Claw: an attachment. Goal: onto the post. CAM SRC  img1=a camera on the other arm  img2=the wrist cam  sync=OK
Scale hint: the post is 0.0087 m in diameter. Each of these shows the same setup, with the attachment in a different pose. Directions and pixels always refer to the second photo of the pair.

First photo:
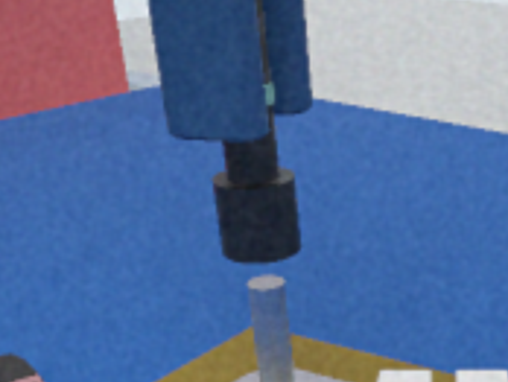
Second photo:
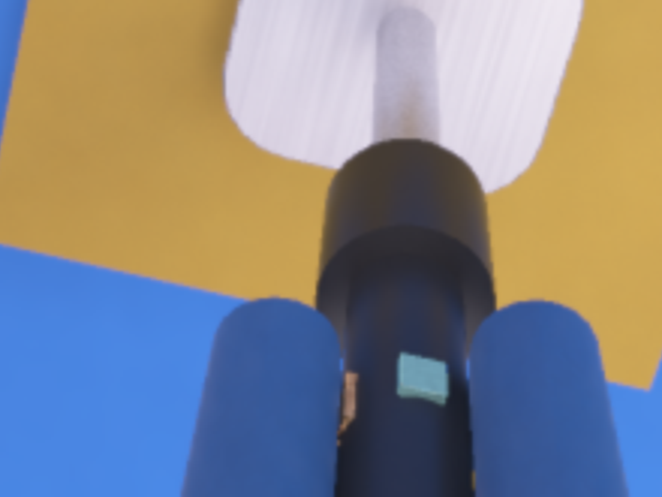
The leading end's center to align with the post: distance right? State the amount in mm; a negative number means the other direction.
0.0

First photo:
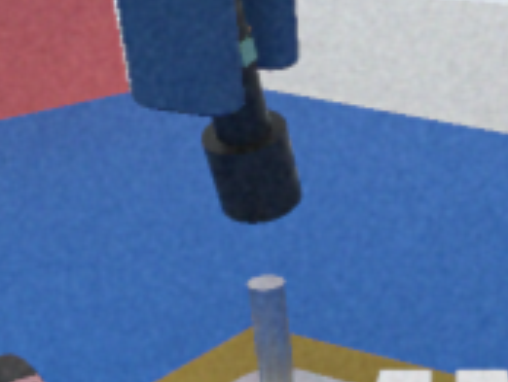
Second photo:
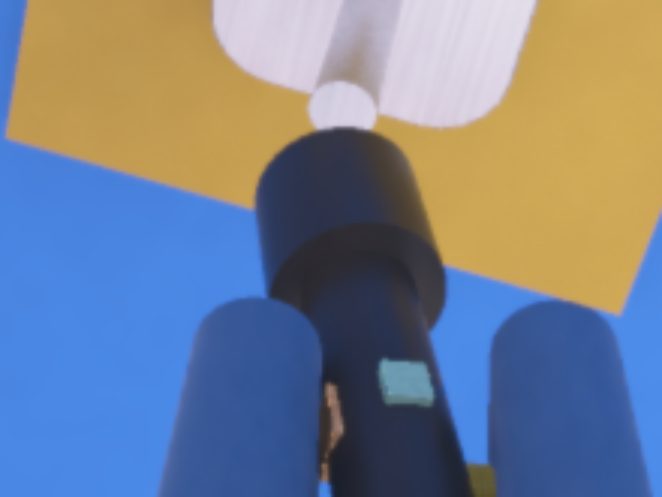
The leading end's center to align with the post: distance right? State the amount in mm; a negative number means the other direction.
-1.9

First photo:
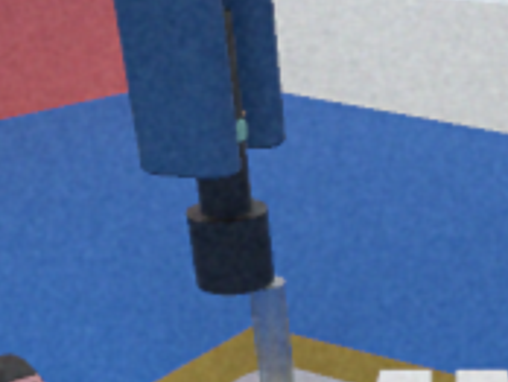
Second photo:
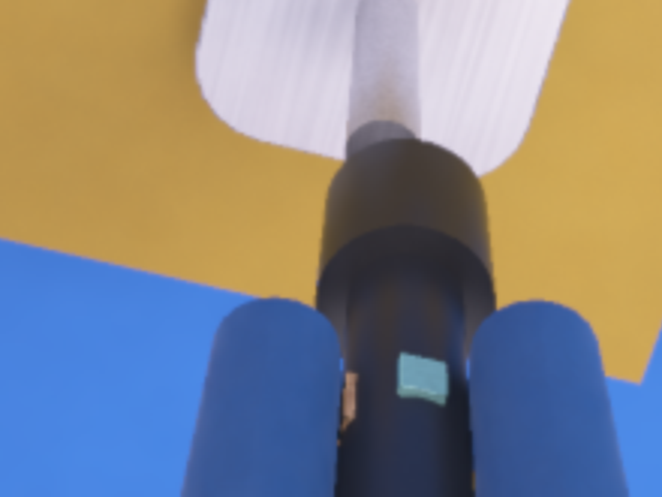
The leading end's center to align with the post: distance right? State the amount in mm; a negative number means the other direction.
-2.7

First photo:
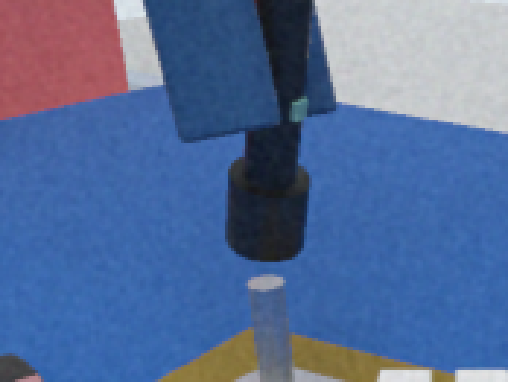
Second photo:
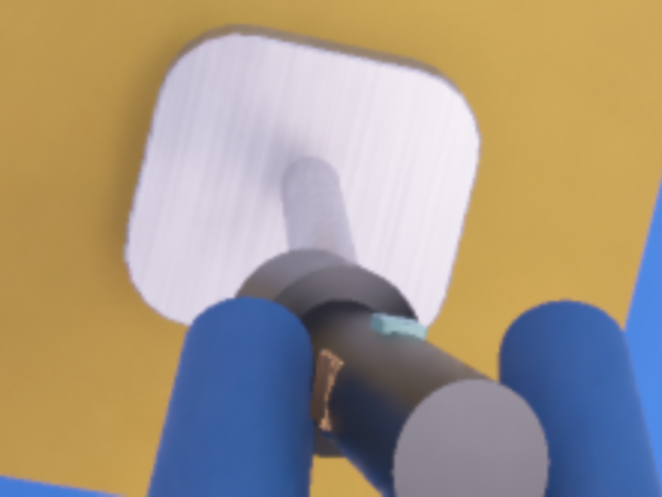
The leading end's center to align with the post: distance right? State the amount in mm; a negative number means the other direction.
3.4

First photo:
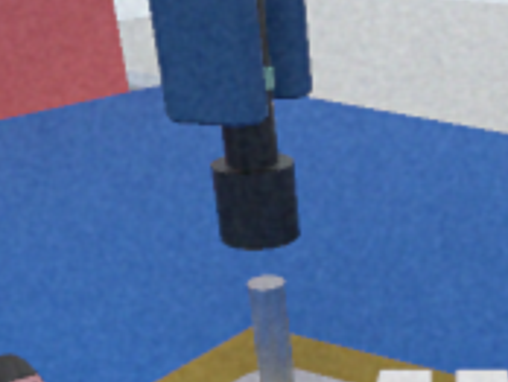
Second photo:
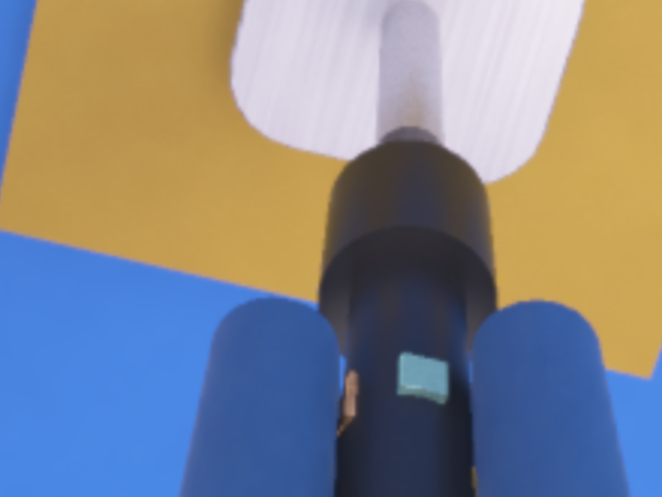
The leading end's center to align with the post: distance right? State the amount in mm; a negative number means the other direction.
0.0

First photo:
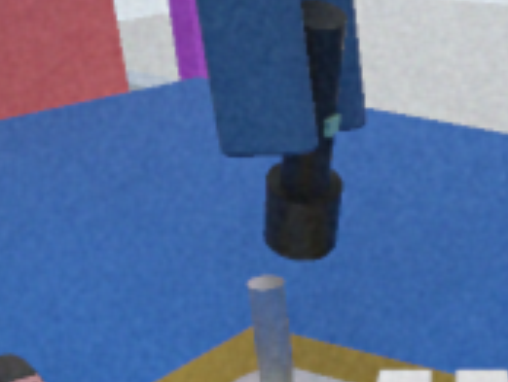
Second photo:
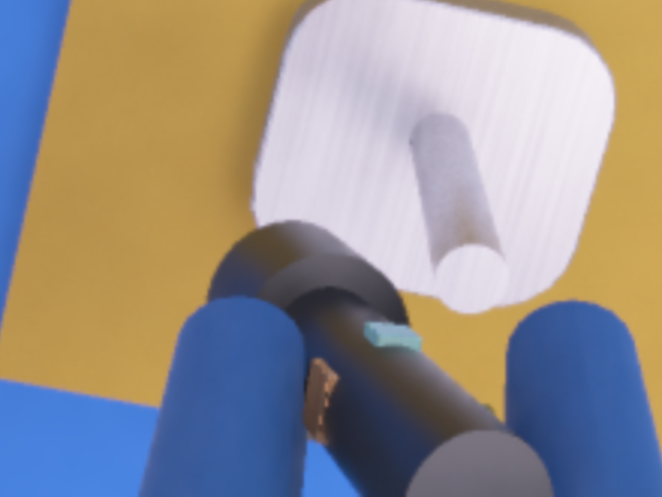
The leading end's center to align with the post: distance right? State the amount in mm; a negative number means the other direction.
21.4
